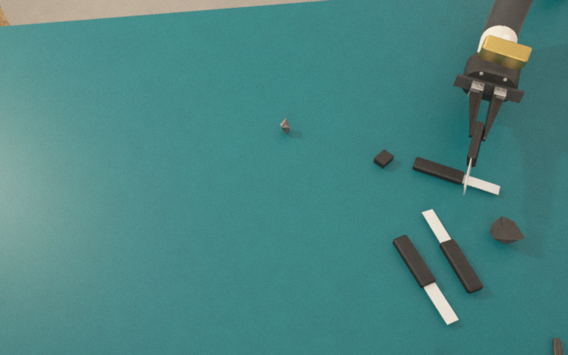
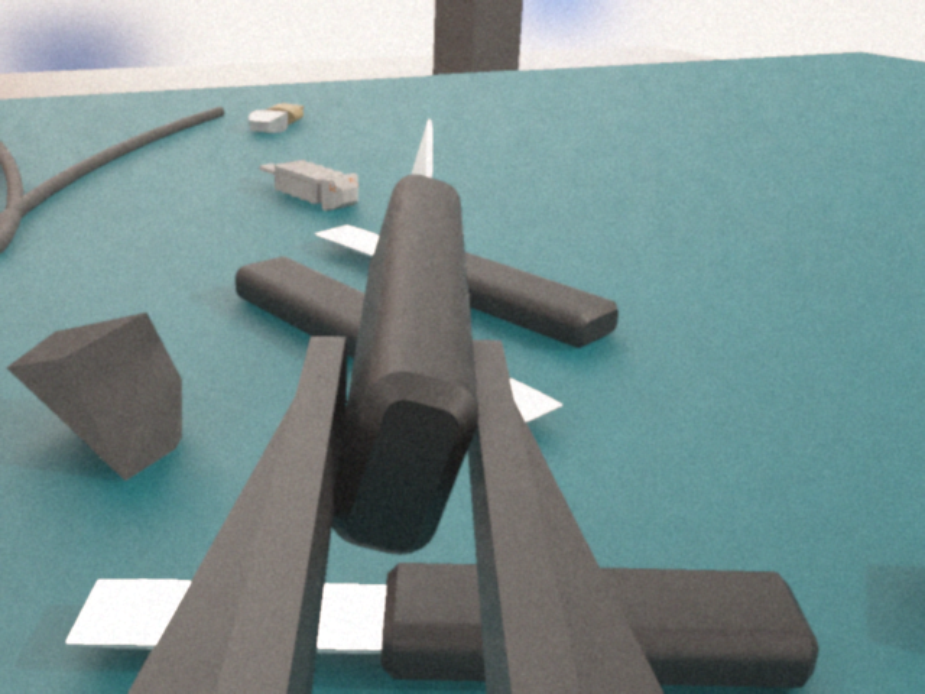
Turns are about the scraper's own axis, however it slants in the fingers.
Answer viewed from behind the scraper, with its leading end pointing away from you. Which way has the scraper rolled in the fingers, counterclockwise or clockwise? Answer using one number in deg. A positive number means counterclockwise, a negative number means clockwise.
-16
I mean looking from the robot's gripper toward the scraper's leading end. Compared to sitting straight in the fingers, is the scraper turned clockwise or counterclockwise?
clockwise
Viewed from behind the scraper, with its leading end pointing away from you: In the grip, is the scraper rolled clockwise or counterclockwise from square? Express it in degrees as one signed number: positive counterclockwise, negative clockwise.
-16
